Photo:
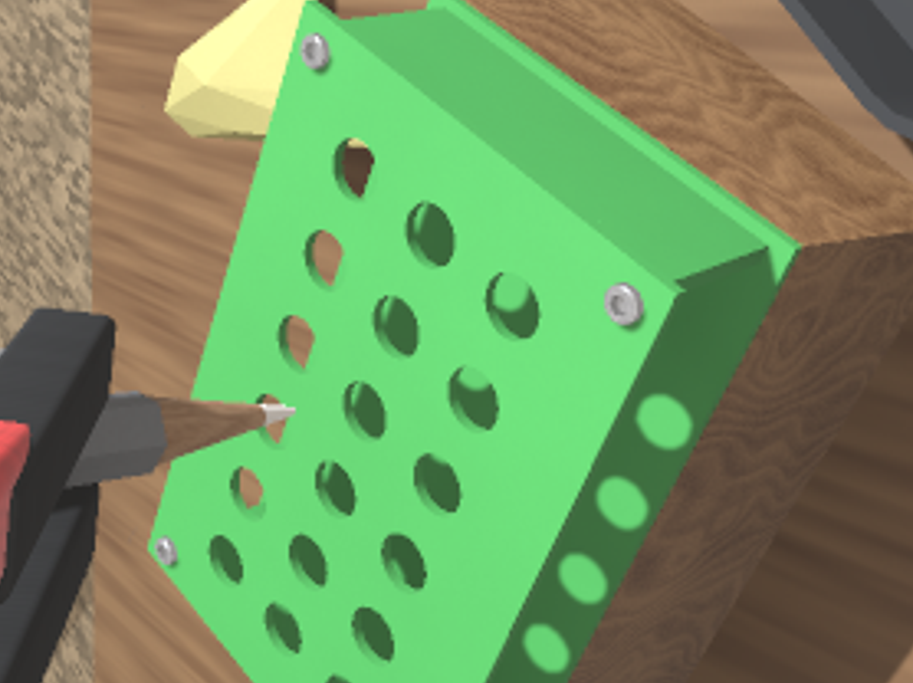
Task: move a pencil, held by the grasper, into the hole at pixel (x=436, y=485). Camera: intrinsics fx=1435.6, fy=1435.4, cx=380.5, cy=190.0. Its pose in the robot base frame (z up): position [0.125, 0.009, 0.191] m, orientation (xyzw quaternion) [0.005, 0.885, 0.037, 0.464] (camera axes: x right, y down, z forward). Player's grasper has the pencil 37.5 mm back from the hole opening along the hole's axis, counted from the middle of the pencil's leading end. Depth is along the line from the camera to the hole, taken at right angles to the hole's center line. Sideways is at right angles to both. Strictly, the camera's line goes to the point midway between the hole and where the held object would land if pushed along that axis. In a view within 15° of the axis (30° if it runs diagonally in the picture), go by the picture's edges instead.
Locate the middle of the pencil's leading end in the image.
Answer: (293, 410)
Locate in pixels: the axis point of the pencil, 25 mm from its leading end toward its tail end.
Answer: (109, 436)
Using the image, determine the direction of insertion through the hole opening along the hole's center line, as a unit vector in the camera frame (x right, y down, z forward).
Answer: [0.72, -0.17, 0.67]
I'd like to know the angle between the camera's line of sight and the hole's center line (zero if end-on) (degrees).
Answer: 49°
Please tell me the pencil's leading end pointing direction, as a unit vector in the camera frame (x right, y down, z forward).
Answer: [0.74, -0.01, 0.67]
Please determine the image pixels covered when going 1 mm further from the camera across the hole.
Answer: 4.5
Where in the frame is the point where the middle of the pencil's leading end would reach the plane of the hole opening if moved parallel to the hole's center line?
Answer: (503, 334)
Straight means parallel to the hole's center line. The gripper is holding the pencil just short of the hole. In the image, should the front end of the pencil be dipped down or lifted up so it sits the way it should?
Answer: up
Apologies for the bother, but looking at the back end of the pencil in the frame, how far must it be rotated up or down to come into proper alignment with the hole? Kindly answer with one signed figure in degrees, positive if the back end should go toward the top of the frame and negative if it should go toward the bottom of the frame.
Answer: -9°
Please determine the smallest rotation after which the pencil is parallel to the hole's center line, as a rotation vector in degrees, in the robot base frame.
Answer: [-9, -1, -1]
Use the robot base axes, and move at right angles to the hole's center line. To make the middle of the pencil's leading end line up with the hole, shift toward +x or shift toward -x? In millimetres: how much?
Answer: +x, 16.6 mm
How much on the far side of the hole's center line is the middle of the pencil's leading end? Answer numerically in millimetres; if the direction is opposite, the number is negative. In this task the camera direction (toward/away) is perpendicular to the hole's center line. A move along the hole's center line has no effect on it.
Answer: -24.5
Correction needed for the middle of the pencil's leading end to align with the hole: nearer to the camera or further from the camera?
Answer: further
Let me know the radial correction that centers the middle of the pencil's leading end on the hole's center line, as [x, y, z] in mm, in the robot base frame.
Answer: [16.6, 24.0, 0.1]
